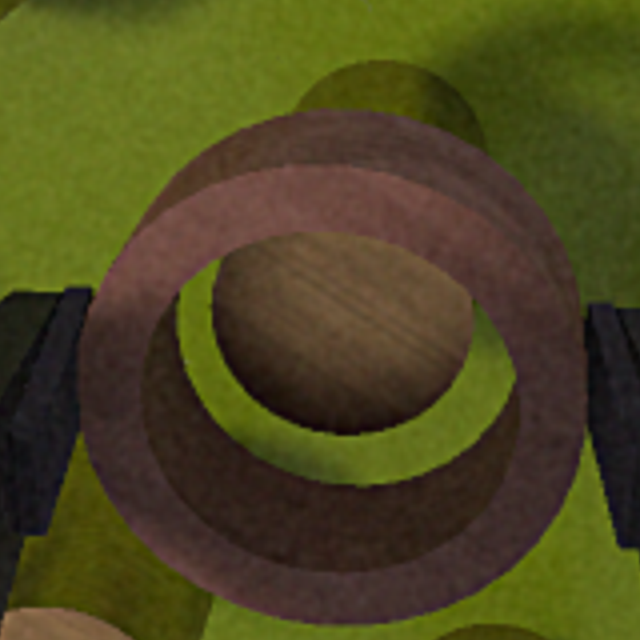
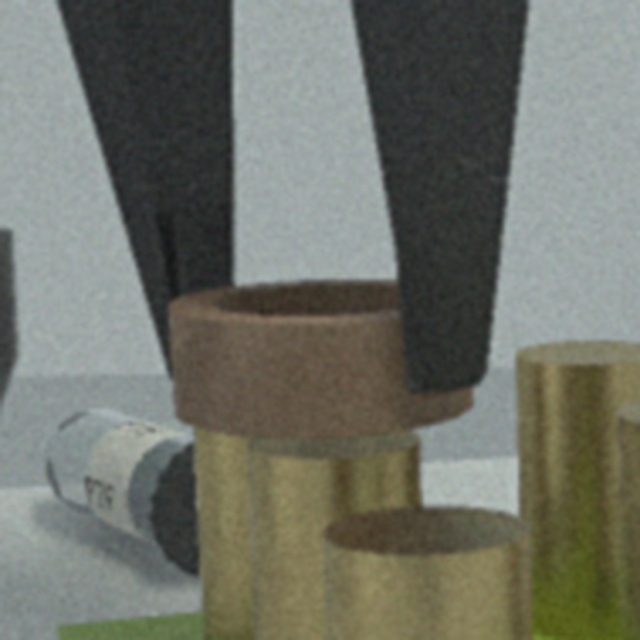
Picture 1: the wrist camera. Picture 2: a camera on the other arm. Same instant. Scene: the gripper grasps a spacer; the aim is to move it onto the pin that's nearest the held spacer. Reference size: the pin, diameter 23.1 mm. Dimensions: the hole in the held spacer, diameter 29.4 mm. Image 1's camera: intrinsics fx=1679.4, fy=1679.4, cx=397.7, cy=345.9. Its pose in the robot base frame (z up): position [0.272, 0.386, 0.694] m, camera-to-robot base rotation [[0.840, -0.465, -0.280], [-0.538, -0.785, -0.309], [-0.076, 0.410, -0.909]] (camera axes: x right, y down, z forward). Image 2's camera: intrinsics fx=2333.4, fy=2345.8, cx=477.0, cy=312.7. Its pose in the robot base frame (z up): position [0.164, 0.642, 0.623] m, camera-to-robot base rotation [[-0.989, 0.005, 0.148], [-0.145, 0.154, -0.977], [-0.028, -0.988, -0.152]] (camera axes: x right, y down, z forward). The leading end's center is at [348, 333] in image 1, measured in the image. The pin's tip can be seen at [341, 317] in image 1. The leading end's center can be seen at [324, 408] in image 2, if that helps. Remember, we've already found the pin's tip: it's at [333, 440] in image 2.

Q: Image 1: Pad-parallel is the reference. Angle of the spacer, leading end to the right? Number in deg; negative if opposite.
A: 6
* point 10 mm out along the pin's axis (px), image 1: [328, 366]
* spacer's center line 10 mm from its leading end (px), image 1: [335, 384]
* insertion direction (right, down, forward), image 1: [0.08, -0.41, 0.91]
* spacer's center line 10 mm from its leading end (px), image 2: [322, 333]
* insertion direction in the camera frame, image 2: [0.03, 0.99, 0.15]
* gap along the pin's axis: 4.2 mm
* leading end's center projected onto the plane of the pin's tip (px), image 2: [325, 440]
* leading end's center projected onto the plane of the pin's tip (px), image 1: [353, 314]
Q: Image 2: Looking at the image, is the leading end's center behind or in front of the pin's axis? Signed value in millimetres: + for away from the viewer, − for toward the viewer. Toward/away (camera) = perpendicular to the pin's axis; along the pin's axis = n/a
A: 0.5
